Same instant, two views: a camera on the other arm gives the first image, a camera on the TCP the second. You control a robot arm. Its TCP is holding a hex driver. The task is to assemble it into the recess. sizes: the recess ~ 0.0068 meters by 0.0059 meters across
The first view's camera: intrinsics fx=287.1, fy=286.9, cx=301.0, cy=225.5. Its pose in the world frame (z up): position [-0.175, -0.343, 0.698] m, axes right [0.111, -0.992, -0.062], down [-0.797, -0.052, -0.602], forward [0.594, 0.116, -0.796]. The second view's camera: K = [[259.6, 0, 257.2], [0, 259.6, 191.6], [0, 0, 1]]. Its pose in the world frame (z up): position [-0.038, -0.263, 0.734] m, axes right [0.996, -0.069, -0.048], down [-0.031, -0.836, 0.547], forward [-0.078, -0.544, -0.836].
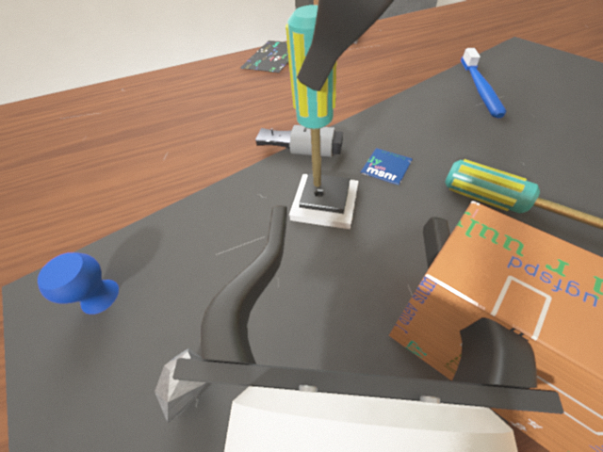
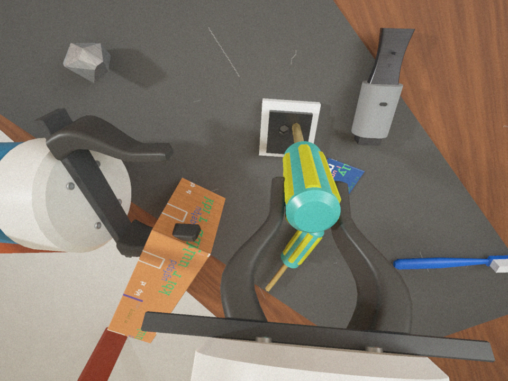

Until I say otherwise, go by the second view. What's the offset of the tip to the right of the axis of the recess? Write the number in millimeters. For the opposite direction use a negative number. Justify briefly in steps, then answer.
Tip at (295, 126), recess at (284, 129)
Gap along the axis ≈ 0.2 mm
Pushed straight in, it lands at (295, 126)
Its miss has a component of 12.2 px to the right
Scale that way ≈ 1.38 px/mm
Offset = 12.2 / 1.38 = 8.8 mm
=> 8.8
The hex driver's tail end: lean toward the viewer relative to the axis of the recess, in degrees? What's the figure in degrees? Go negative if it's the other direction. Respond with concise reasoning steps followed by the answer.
If it were straight, the hex driver would be seen about 20° from end-on
It's seen about 19° from end-on
Its tail end leans 20 - 19 = 1° toward the viewer, so its tip points away from the viewer
=> 1
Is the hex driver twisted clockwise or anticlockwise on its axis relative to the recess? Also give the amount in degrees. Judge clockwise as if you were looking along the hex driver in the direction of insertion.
Unclear from this view: somewhere between 4° clockwise and 25° anticlockwise. I'd look again from closer, or from another side.
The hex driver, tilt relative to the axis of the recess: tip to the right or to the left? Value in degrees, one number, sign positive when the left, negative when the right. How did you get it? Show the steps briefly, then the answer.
Tip at (295, 126)
50 mm back along its center line: (301, 155)
If it were straight, that would be at (302, 156)
The difference has a component of 0.8 px to the left
At about 1.78 px/mm, that's 0.8 / 1.78 = 0.4 mm
Its tail end leans asin(0.4 / 50) = 0° that way
=> 0
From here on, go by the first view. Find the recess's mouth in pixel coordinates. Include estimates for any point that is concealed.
(319, 193)
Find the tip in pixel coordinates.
(317, 184)
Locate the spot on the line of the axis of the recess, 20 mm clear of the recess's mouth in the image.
(318, 172)
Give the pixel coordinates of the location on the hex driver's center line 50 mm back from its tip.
(315, 124)
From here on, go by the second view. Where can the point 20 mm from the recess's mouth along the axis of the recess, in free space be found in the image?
(285, 140)
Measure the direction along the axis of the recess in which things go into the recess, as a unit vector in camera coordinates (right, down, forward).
[0.05, -0.55, 0.84]
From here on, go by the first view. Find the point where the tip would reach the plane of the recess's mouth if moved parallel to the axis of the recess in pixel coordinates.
(317, 184)
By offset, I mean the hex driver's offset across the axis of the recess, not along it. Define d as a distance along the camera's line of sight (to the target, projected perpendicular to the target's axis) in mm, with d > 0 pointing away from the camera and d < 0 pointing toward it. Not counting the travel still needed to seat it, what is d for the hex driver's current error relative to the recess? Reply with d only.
8.8
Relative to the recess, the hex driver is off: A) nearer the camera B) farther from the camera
B
